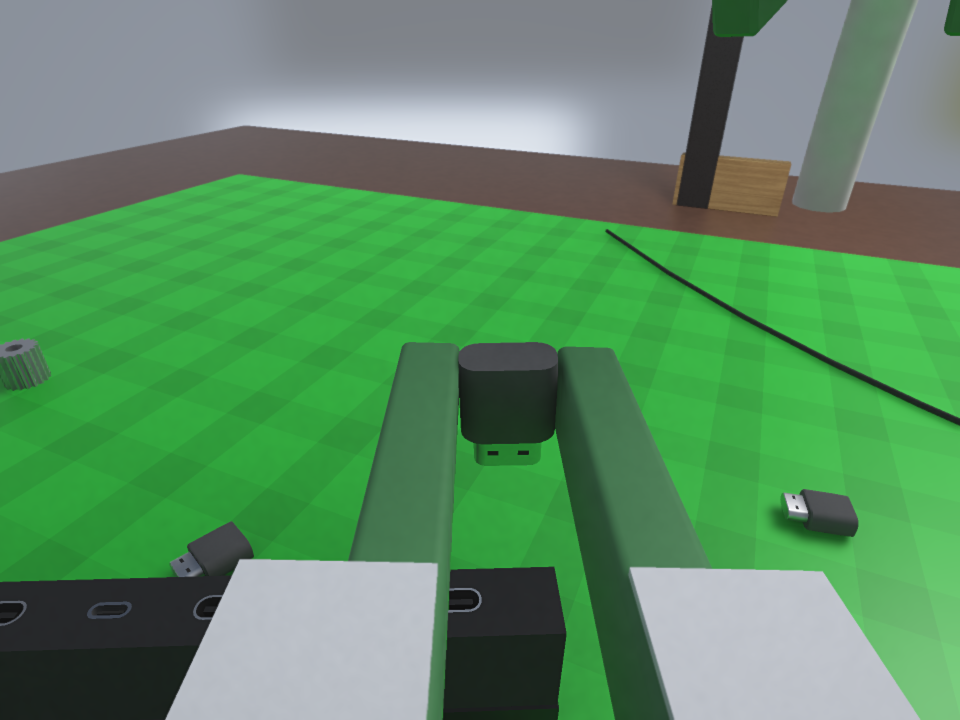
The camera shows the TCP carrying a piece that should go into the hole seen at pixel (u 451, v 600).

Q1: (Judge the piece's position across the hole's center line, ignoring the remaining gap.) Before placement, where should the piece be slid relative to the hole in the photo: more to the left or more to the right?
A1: It should be slid more to the left.

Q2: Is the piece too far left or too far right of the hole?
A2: right

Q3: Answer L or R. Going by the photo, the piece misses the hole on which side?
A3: R

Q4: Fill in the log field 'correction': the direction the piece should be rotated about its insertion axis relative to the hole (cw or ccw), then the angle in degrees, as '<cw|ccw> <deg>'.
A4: ccw 2

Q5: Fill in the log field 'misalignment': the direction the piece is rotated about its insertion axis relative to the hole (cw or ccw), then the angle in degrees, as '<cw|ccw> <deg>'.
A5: cw 2

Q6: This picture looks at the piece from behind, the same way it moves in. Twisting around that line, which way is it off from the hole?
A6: Clockwise.

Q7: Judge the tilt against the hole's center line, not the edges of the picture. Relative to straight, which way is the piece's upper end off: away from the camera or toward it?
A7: Its upper end is off toward the camera.

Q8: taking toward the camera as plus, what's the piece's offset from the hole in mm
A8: +6.0 mm

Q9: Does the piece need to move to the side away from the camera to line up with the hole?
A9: Yes

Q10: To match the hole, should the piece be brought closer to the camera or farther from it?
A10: Farther

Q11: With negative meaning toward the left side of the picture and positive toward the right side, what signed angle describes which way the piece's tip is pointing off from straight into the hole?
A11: +2°
